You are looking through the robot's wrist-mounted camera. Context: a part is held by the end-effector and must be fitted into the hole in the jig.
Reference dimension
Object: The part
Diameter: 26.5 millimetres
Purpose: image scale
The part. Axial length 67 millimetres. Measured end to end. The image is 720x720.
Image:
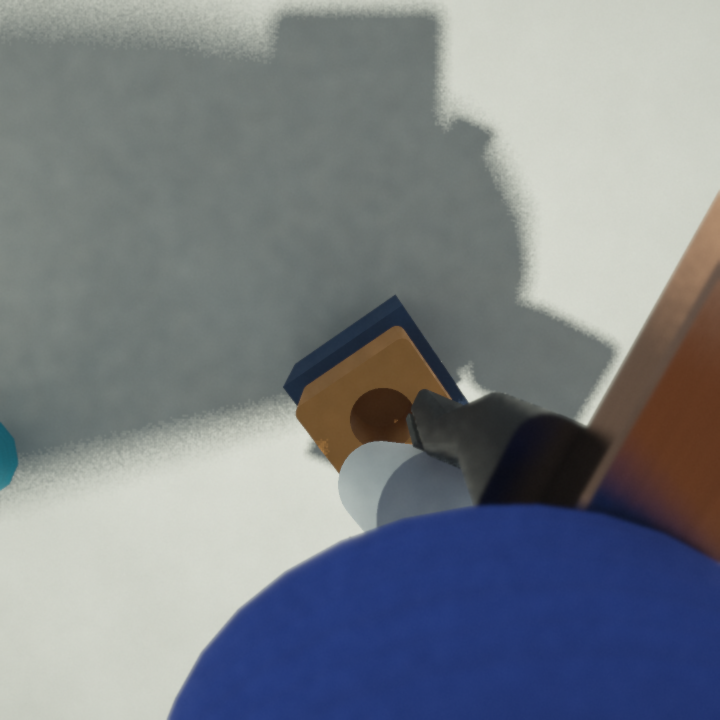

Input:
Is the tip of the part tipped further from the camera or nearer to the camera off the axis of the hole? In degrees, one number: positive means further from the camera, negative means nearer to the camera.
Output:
19

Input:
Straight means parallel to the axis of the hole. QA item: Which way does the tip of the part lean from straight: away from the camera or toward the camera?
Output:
The tip leans 19° away from the camera.

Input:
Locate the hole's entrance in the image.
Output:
(382, 419)

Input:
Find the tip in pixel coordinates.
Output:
(379, 483)

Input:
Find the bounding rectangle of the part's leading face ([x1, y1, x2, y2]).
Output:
[341, 445, 416, 522]

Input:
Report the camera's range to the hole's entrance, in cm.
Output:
22.7 cm

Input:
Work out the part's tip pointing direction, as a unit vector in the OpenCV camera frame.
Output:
[-0.15, 0.13, 0.98]

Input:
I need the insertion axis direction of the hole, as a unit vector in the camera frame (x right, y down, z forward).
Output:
[0.00, -0.22, 0.98]

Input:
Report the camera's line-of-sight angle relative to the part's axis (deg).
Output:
12

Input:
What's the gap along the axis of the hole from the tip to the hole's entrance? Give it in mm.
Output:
60.2 mm

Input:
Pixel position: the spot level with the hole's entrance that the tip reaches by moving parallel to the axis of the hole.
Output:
(374, 420)

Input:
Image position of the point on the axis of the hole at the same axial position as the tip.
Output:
(391, 482)
